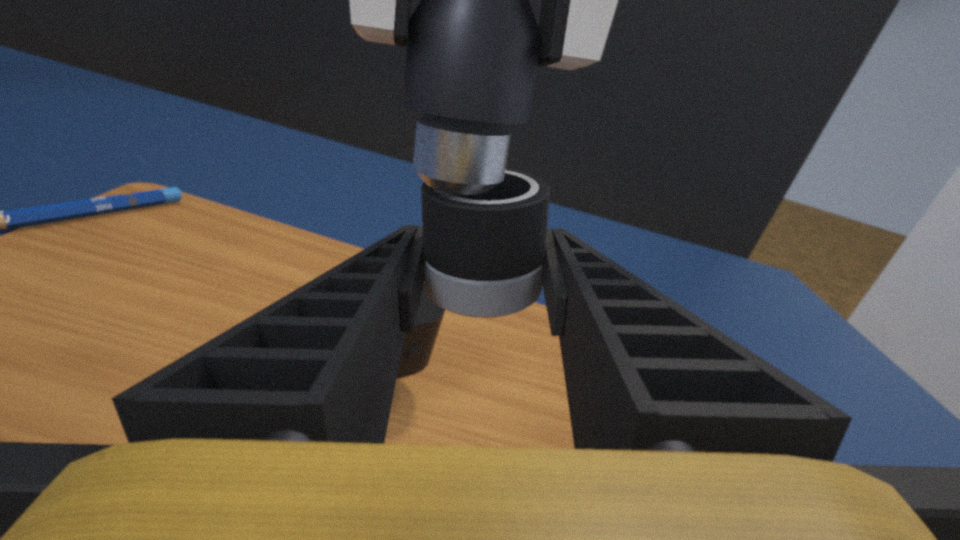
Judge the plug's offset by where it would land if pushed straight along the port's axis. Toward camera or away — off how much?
3.6 mm toward the camera.
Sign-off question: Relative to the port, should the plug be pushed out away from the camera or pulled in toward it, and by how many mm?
Out away from the camera, 3.6 mm
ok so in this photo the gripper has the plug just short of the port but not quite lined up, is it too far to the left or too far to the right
too far to the left
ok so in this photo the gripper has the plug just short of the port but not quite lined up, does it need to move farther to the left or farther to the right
farther to the right
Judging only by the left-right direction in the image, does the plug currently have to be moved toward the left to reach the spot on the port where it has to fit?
No
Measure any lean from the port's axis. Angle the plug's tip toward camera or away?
away
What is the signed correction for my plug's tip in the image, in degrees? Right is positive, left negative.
7°
